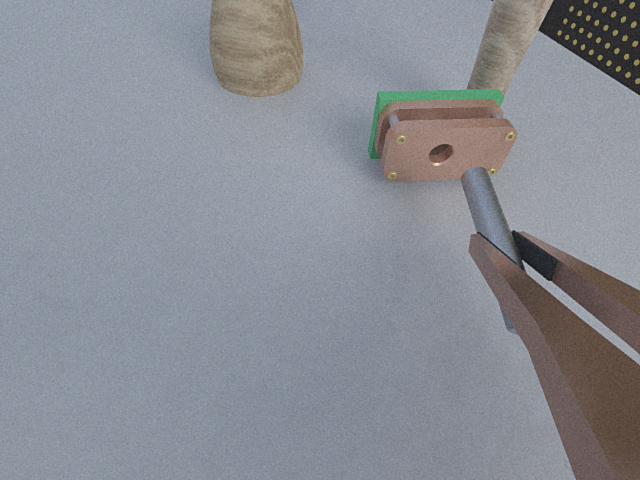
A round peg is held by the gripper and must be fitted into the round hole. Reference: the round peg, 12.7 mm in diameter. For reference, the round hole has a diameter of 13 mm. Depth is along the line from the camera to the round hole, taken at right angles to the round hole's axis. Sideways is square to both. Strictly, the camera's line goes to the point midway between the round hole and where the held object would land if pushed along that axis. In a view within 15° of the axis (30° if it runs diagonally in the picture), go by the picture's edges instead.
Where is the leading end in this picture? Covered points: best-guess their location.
(473, 175)
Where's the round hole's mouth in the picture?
(441, 154)
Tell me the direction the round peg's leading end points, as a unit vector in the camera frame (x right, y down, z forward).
[0.02, -0.78, 0.63]
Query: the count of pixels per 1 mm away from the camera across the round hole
1.3
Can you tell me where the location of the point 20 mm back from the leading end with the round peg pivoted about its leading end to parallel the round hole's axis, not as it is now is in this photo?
(489, 204)
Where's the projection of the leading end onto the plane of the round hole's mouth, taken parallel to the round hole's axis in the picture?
(455, 140)
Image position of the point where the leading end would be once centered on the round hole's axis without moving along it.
(457, 189)
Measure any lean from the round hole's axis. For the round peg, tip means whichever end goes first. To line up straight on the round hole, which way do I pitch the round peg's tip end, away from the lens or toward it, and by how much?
Toward the lens, 4.2°
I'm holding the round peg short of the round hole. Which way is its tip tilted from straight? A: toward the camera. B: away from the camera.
B
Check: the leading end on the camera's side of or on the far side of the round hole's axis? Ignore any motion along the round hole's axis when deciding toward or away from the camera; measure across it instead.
camera's side
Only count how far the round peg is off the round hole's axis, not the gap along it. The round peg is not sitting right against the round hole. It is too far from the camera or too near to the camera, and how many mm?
Too near to the camera, by 4 mm.
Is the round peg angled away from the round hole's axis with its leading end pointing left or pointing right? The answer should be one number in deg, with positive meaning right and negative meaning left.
5.7
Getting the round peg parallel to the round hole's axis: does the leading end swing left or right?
left
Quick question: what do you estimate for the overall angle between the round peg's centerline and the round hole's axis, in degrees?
7.0
